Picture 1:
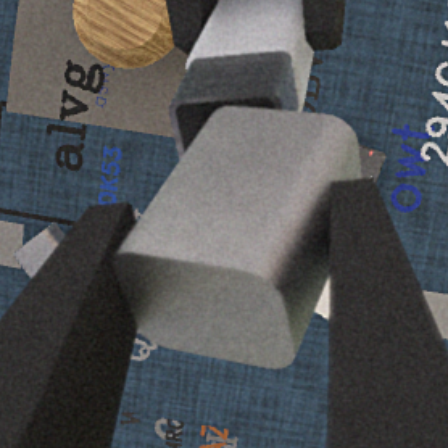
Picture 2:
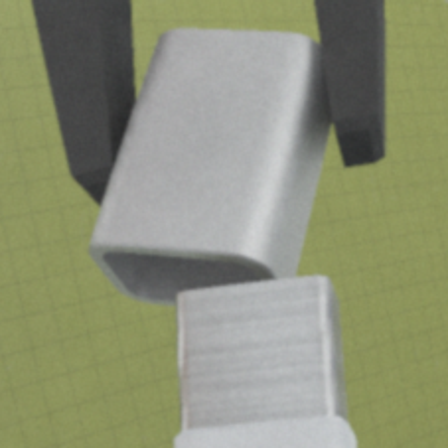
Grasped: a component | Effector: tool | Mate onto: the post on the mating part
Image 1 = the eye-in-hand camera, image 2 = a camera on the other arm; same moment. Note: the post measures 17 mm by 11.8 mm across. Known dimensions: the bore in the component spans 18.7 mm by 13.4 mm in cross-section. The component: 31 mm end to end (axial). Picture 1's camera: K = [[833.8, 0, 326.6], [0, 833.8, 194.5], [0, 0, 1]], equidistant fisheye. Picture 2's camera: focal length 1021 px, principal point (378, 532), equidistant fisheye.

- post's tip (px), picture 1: (228, 131)
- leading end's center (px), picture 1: (286, 158)
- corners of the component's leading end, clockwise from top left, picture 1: (205, 103), (355, 115), (366, 212), (226, 195)
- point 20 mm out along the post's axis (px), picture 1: (203, 206)
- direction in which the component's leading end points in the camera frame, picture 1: [0.30, -0.63, 0.72]
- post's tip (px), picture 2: (259, 299)
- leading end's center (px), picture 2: (188, 281)
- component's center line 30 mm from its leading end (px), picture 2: (247, 74)
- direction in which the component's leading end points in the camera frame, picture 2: [-0.18, 0.97, -0.18]
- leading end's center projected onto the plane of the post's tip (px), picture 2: (189, 316)
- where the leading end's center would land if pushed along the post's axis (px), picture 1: (289, 143)

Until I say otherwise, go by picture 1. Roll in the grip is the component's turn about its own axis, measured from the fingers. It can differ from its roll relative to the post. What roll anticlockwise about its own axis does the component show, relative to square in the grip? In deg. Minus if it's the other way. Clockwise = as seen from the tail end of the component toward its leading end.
-0.3

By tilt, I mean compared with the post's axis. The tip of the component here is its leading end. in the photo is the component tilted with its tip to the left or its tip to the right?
right

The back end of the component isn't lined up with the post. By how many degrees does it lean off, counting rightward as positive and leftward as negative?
-10.9°

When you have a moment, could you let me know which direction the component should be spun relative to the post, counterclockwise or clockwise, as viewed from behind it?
Counterclockwise

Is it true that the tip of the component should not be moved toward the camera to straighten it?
Yes

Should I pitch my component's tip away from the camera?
Yes.
